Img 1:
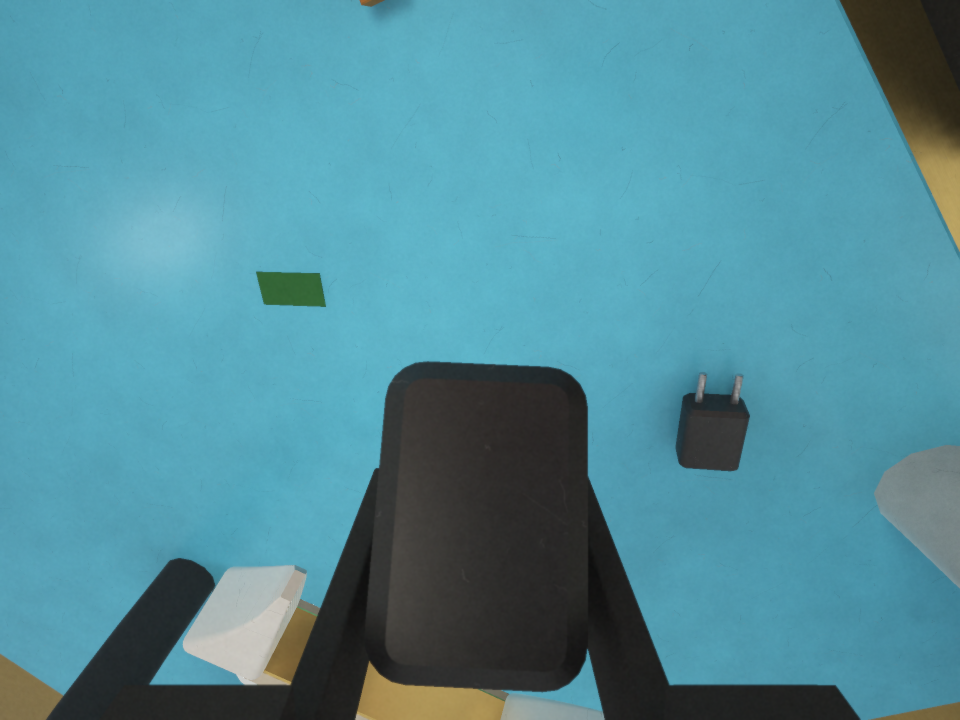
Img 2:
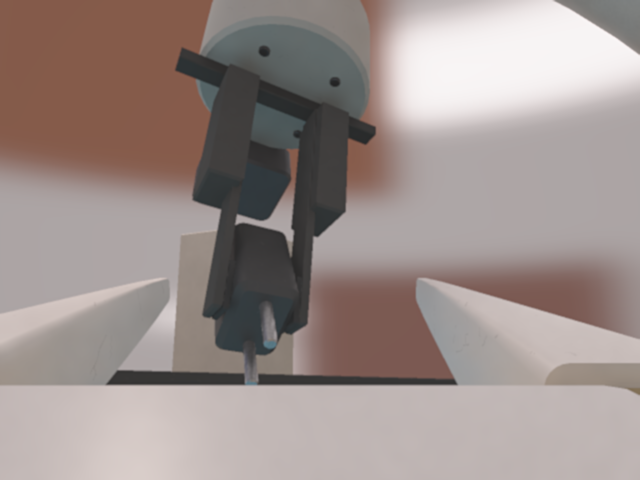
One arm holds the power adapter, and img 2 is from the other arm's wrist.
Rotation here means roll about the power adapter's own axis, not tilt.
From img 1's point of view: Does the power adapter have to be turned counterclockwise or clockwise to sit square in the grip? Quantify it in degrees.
3 degrees counterclockwise

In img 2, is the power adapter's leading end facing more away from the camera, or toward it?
Toward
